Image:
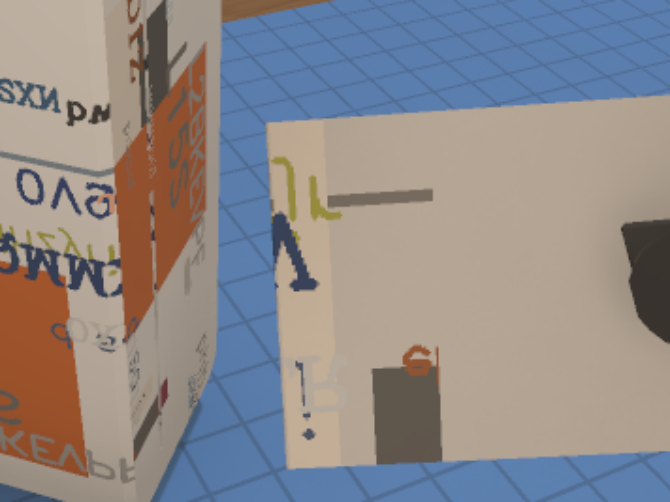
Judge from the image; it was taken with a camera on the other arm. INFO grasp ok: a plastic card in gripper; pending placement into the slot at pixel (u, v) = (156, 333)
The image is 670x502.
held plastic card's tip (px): x=276, y=300
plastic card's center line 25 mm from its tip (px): x=440, y=290
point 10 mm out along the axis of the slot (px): x=217, y=348
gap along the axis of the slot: 16.9 mm
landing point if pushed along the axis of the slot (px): x=172, y=276
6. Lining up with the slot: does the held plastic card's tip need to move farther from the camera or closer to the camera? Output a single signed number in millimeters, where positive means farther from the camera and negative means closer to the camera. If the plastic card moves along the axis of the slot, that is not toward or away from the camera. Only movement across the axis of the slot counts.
-1.3
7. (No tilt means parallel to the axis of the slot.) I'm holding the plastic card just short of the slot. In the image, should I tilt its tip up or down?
Up
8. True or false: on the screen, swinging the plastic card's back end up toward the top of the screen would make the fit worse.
True
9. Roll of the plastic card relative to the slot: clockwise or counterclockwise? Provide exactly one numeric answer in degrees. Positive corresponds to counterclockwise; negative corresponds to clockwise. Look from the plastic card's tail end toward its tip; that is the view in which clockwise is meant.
-31.1
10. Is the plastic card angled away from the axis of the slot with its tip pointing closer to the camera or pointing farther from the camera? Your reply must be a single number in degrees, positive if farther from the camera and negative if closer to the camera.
-8.4
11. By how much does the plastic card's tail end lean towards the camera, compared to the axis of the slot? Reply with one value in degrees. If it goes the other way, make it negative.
-8.4
